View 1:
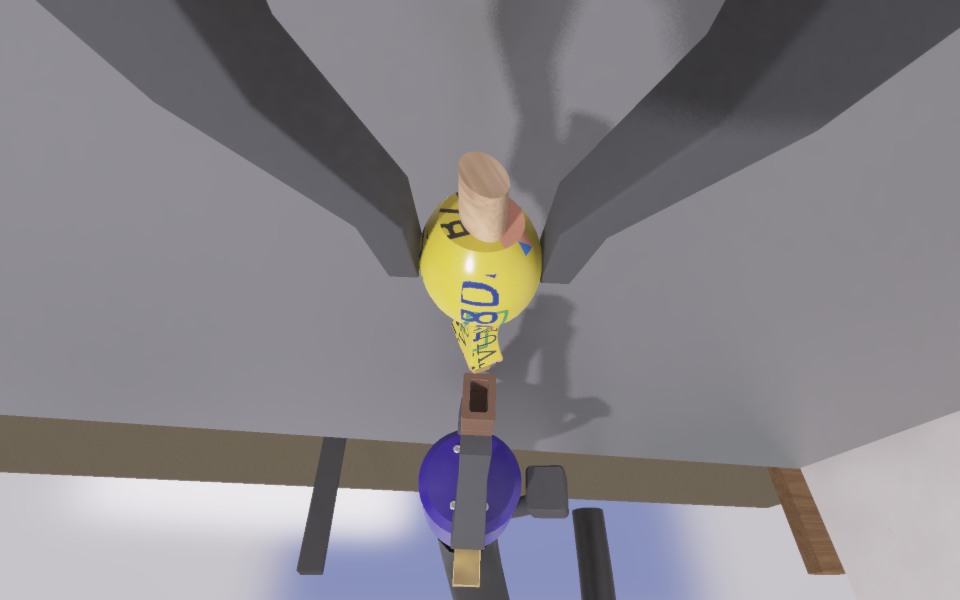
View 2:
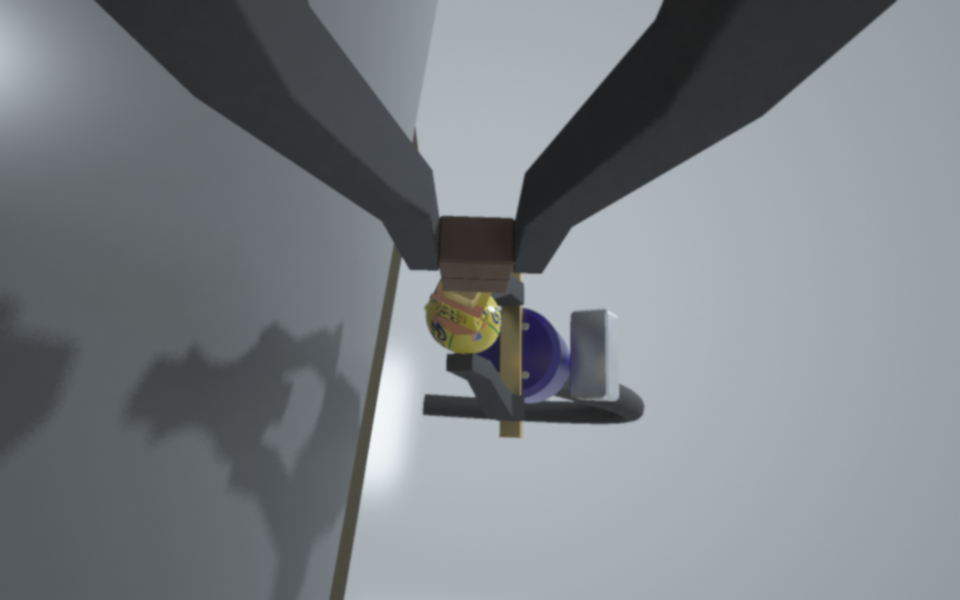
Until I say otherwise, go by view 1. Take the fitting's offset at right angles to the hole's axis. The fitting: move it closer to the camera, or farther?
Closer
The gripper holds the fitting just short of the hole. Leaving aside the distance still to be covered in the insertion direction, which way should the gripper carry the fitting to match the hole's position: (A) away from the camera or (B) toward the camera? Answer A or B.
B
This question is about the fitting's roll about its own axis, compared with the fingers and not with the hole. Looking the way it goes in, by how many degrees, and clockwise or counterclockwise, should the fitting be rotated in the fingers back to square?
It should be rotated 23° clockwise back to square.
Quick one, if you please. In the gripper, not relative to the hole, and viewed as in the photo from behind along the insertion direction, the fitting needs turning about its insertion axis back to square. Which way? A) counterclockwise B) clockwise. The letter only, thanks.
B
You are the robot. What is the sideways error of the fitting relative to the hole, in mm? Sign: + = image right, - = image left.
-3 mm
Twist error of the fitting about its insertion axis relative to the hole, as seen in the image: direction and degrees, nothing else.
counterclockwise 23°
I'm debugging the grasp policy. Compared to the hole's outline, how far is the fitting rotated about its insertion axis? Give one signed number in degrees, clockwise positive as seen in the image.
-23°
